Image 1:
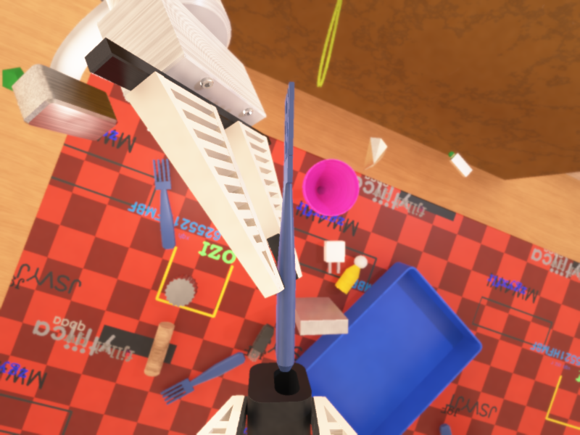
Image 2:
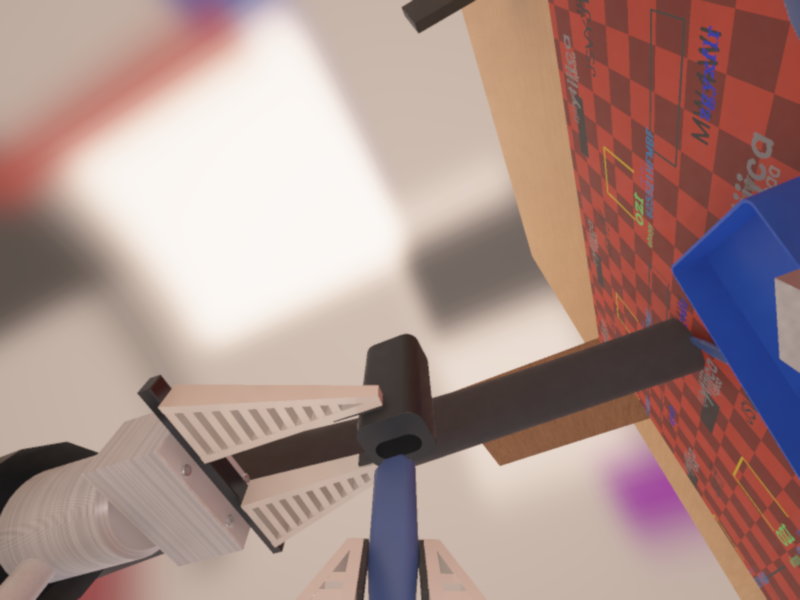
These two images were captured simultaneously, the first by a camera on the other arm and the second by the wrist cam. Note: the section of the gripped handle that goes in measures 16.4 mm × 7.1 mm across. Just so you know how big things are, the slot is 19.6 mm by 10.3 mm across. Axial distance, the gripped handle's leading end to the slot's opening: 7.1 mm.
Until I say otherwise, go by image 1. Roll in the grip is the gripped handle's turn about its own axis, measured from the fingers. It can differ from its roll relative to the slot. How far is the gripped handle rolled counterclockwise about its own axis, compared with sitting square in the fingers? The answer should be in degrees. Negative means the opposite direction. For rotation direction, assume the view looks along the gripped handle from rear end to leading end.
25

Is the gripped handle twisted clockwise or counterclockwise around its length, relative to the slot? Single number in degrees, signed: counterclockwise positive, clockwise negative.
0

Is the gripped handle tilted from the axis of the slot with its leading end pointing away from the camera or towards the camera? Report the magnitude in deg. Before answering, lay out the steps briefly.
If it were straight, the gripped handle would be seen about 61° from end-on
It's seen about 61° from end-on
Its rear end leans 61 - 61 = 0°
Answer: 0 degrees

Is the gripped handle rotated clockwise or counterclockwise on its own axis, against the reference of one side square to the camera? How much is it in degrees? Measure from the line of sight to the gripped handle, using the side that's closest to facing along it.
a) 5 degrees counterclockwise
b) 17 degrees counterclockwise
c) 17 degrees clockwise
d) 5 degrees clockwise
a

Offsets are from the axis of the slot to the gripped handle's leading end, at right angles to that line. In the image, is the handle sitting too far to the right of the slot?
No

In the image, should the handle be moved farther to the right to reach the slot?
Yes

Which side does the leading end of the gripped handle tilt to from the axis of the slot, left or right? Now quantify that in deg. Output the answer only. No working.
right, 1 degree

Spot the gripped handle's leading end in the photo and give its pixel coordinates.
[284, 365]

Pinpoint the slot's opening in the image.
[286, 380]

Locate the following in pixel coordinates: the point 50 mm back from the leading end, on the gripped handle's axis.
[286, 246]

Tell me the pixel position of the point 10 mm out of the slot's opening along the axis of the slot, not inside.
[286, 357]

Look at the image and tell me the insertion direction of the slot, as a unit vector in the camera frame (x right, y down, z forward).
[-0.03, 1.00, 0.03]

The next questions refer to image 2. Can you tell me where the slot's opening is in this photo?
[398, 447]

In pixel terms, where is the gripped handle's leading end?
[395, 460]

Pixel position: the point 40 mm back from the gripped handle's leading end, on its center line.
[392, 571]

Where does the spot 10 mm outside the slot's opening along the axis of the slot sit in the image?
[398, 467]

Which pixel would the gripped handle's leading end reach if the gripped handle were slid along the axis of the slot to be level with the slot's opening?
[395, 446]

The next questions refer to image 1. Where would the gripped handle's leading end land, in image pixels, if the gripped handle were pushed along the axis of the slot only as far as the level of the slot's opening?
[283, 382]
